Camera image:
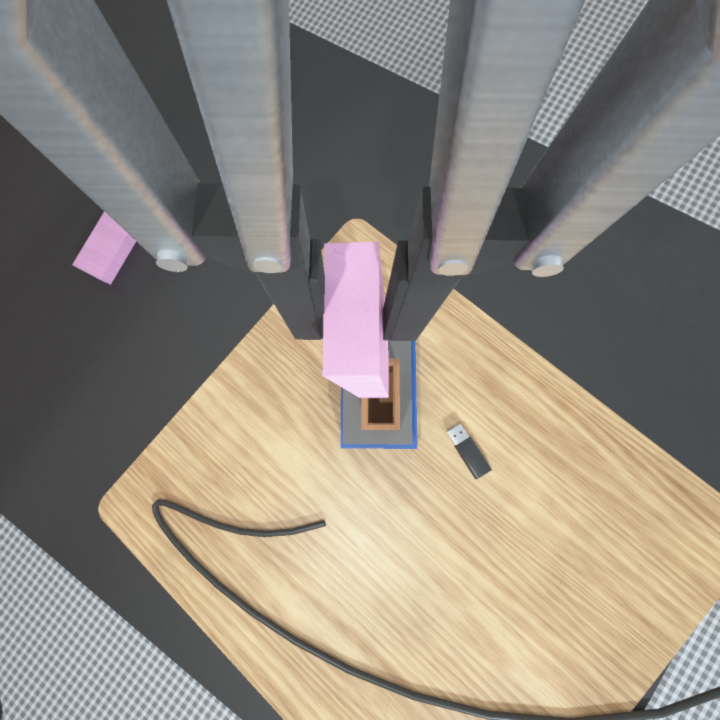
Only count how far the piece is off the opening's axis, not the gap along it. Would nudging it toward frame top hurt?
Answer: Yes
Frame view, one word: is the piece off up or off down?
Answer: up
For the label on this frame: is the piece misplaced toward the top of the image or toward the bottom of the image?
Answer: Top
